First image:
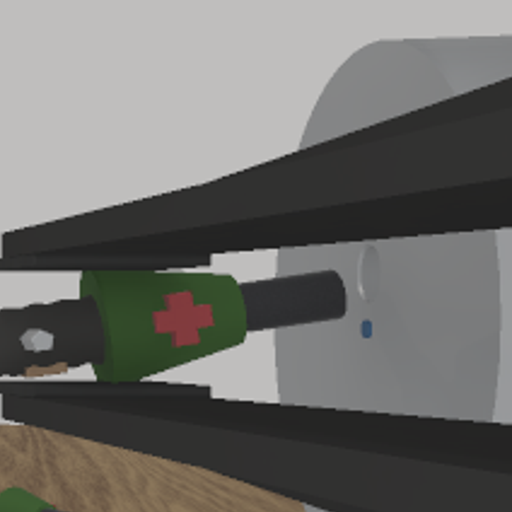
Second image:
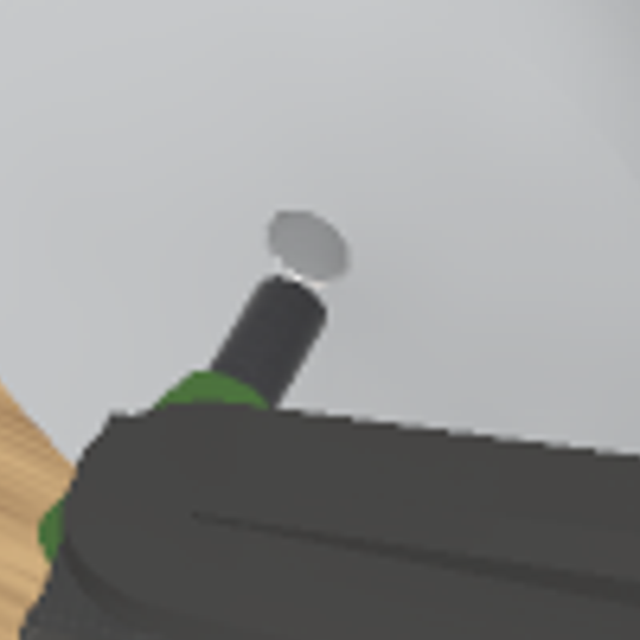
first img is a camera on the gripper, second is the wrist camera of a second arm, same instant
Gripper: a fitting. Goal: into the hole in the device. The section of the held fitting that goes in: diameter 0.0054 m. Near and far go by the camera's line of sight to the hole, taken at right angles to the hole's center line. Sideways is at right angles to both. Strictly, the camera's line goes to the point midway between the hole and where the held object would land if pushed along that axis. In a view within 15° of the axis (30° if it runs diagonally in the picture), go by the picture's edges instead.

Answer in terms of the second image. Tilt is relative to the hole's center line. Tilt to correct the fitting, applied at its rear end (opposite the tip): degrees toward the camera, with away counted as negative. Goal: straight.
8°
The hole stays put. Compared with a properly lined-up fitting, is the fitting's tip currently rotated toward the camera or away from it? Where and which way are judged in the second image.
The tip is rotated 8° toward the camera.
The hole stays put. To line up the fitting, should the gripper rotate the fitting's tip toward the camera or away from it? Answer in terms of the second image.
Rotate the tip 8° away from the camera.
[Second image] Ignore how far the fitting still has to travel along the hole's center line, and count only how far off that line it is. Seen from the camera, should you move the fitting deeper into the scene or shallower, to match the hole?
Shallower
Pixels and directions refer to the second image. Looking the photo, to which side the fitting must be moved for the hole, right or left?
Left
